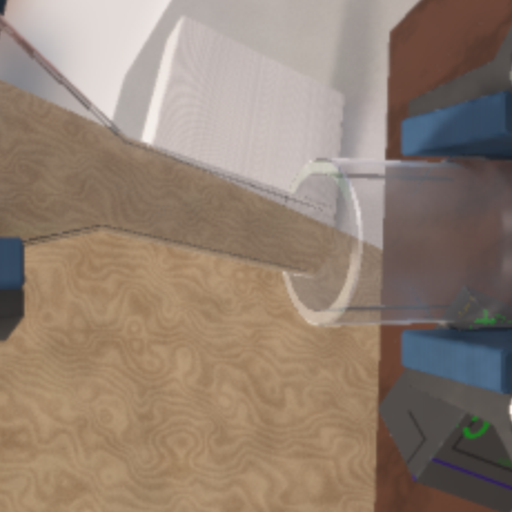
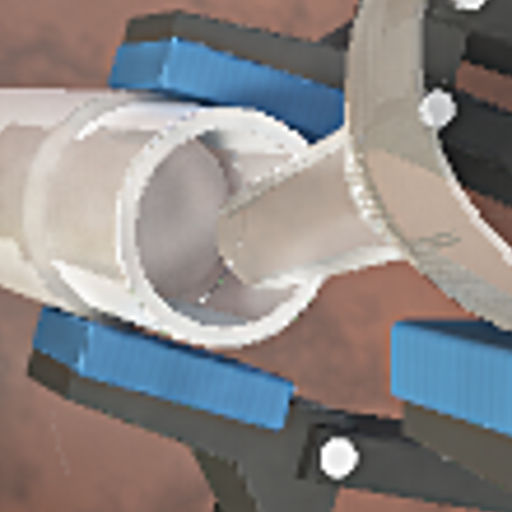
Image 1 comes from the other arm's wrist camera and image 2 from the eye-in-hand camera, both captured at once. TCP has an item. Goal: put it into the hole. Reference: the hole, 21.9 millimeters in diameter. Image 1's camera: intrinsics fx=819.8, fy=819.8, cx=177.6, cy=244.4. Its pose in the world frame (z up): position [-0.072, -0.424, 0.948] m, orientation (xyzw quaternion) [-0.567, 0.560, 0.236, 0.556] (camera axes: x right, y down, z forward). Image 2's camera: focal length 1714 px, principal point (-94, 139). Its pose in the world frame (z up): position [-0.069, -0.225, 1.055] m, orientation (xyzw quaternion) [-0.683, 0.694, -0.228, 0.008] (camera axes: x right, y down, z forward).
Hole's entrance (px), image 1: (315, 241)
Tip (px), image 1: (317, 241)
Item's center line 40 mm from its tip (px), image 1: (61, 169)
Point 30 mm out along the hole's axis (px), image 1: (131, 240)
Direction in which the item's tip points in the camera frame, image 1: [0.94, 0.25, 0.23]
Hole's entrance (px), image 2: (228, 227)
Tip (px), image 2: (264, 237)
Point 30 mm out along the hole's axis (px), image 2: (367, 254)
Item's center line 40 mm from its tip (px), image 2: (460, 155)
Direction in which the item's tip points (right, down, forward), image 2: [-0.23, 0.23, 0.95]
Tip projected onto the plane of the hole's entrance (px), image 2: (257, 236)
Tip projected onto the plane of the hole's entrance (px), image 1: (326, 241)
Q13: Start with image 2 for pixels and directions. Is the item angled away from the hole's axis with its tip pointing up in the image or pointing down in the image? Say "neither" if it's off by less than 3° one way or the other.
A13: Down
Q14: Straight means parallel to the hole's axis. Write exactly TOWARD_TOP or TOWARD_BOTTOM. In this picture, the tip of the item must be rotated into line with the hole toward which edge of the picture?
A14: TOWARD_TOP
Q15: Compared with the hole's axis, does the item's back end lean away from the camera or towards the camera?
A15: Towards
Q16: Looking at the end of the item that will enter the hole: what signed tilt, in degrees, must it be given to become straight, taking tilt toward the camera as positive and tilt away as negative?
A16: 4°
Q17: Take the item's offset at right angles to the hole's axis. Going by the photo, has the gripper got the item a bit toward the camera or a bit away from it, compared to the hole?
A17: A bit away from the camera, 3.6 mm.
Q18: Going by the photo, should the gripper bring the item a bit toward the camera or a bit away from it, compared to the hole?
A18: A bit toward the camera, 3.6 mm.
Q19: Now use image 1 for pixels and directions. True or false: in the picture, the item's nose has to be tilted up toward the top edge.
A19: True
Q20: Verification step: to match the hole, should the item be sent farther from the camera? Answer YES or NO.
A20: YES
